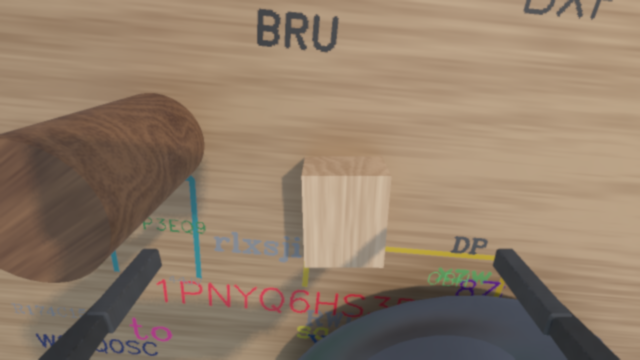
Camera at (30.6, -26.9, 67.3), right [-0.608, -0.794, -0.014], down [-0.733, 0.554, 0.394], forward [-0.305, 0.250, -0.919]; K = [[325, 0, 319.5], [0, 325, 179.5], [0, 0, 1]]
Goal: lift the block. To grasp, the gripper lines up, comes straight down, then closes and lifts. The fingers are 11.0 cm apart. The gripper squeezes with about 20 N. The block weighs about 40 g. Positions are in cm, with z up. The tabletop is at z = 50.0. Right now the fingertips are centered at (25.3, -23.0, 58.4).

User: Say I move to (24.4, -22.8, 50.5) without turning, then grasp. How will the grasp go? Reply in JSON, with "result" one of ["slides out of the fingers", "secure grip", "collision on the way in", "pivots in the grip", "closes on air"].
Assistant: {"result": "secure grip"}

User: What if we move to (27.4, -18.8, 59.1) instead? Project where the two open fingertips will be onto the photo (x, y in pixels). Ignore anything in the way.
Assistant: (16, 290) and (354, 291)

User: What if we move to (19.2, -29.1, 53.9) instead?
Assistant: (390, 219) and (628, 219)
